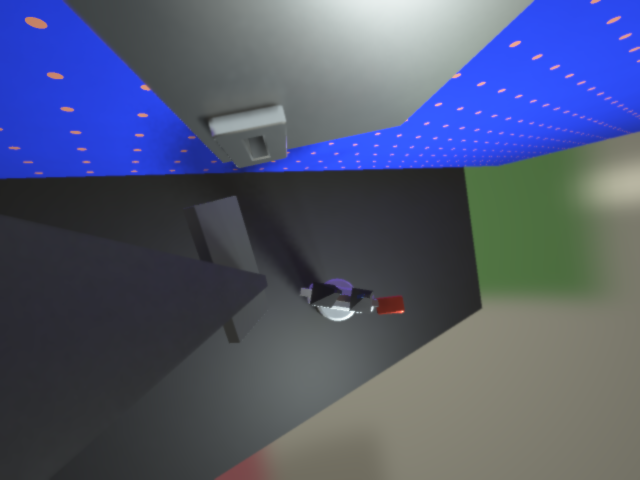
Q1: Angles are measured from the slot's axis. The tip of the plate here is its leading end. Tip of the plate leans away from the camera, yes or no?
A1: No

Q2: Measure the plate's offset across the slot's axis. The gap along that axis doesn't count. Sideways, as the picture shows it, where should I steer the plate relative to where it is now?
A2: Further right

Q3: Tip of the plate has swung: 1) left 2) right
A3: 1

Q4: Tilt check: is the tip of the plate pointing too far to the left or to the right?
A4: left
